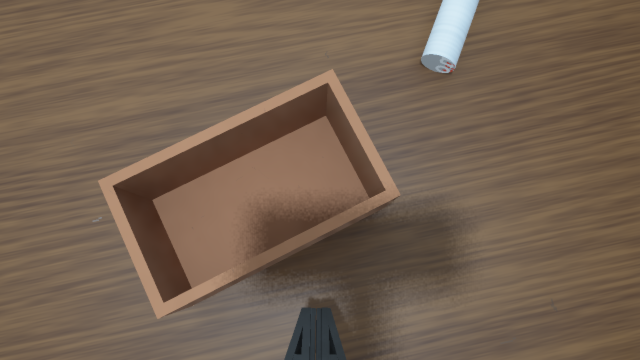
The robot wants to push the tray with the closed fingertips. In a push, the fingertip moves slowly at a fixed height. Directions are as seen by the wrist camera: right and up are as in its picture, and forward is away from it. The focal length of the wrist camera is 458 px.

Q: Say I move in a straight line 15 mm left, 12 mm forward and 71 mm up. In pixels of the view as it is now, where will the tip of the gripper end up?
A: (276, 128)

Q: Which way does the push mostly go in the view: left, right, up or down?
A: up

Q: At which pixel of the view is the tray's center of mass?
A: (258, 197)

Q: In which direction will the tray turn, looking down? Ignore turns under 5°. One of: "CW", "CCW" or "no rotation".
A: CCW

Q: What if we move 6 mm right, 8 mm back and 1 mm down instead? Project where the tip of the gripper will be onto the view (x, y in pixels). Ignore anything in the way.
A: (334, 331)

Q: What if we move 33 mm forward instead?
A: (317, 298)

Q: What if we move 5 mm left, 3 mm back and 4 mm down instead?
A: (301, 334)
